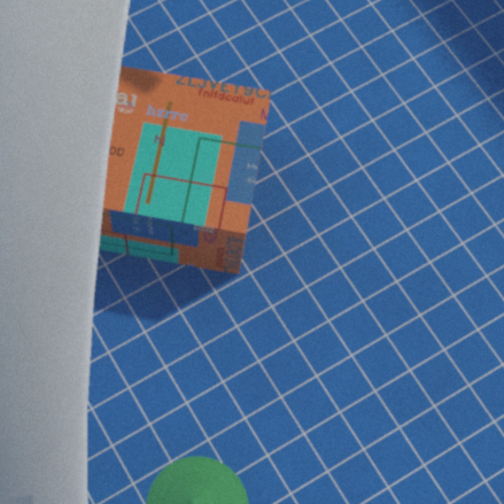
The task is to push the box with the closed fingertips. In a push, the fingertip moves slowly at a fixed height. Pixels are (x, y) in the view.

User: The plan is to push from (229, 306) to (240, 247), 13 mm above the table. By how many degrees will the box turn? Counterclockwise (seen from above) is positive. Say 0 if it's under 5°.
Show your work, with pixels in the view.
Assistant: In the view, it goes mostly up.
The center of mass is at (174, 171). Projected to the push's height, it's at (174, 186).
The push's line passes right of the center of mass.
Pushing up, right of the center of mass, turns it counterclockwise.
Answer: 16
